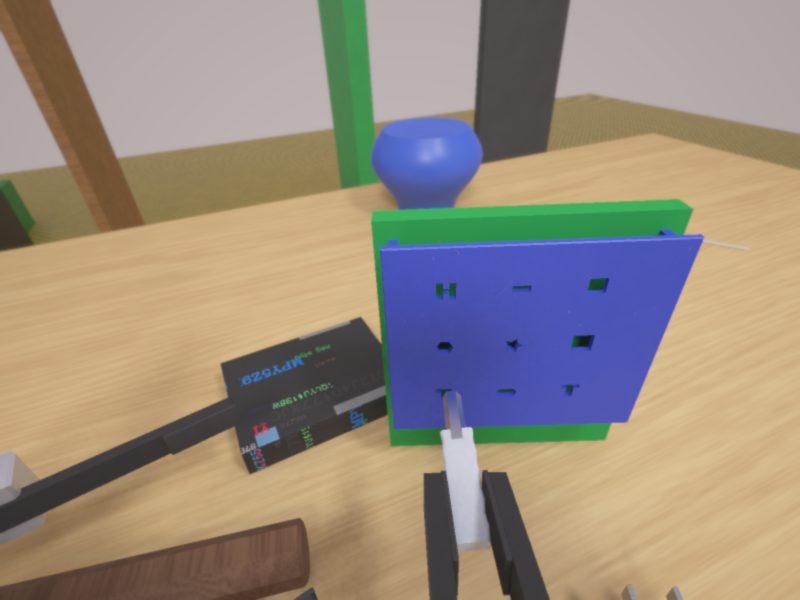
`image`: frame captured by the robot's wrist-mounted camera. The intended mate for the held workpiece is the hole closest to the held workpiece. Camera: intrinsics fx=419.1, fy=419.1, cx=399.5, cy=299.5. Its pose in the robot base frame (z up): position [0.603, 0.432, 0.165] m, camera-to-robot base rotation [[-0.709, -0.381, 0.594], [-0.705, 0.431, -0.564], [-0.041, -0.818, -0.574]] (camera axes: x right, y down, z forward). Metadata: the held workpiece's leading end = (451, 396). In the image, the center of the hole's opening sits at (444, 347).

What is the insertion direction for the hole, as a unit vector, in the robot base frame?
[0.71, -0.71, 0.00]
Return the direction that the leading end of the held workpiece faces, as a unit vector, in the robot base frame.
[0.71, -0.71, 0.01]
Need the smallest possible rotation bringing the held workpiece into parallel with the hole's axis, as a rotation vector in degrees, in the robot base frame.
[0, 0, 0]
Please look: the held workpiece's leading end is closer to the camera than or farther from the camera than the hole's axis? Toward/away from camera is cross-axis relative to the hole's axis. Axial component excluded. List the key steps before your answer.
Leading end at (451, 396), hole at (444, 347)
Gap along the axis ≈ 23.6 mm
Pushed straight in, it lands at (444, 341)
Its miss has a component of 5.9 px closer to the camera
Scale that way ≈ 2.26 px/mm
Offset = 5.9 / 2.26 = 2.6 mm
Final answer: closer
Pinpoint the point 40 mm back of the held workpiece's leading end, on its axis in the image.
(471, 543)
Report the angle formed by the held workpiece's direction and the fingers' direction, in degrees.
17°
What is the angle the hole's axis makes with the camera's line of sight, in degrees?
42°
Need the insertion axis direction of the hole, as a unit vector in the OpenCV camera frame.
[0.00, -0.57, 0.82]
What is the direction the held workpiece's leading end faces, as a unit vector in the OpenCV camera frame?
[0.00, -0.58, 0.82]
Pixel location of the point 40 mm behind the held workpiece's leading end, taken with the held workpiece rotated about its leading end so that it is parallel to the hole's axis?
(471, 543)
